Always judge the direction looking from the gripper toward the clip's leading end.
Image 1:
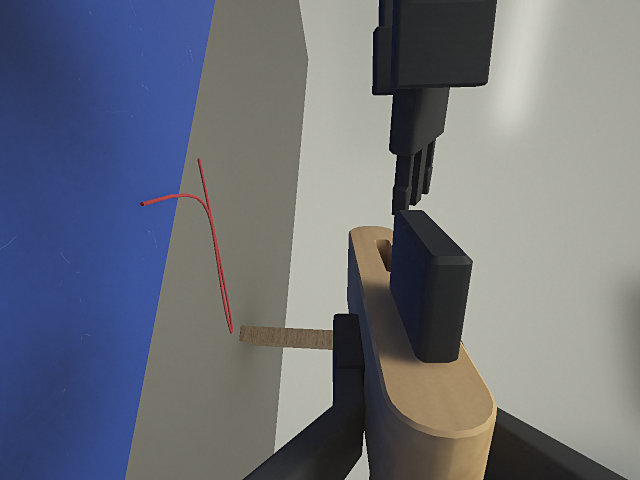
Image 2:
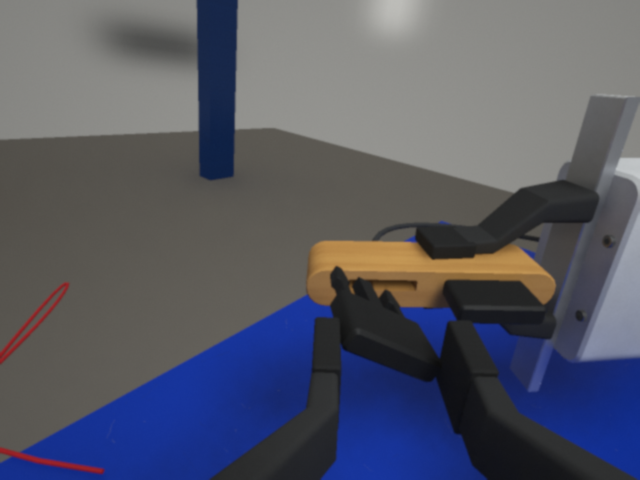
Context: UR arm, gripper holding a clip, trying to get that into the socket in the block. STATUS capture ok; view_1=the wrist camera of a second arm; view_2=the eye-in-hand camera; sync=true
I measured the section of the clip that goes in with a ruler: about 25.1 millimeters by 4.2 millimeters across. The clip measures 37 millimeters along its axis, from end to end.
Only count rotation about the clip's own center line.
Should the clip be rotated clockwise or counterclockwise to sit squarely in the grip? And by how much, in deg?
counterclockwise, 30°
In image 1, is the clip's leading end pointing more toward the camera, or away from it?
away
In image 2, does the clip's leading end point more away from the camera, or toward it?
away
